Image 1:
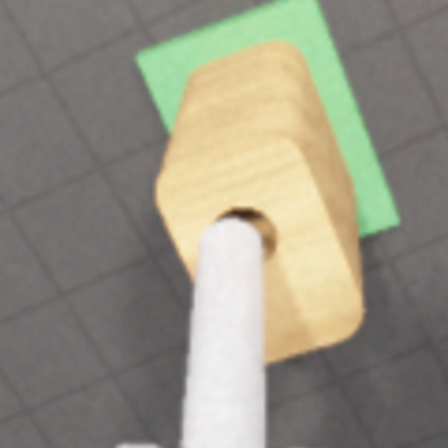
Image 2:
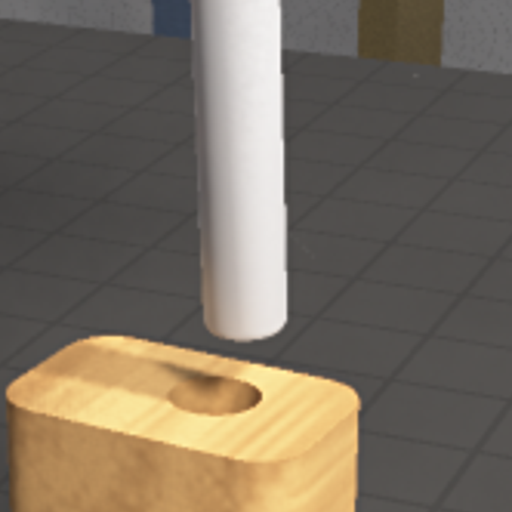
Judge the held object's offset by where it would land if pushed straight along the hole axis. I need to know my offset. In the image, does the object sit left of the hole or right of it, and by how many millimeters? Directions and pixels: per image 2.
Right of it, 3.7 mm

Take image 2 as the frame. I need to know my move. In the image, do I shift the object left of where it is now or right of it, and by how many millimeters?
Left of it, 3.7 mm

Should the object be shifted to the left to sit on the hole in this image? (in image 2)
Yes

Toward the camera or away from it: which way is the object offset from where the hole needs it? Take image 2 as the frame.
Toward

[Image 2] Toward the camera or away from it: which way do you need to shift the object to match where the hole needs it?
Away

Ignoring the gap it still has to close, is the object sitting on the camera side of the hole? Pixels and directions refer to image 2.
Yes

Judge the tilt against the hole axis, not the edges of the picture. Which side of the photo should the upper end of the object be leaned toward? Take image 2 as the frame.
The right.

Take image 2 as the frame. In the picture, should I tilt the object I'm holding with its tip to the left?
Yes

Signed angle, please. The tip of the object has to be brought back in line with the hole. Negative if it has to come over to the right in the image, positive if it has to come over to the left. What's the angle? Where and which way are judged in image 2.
2°
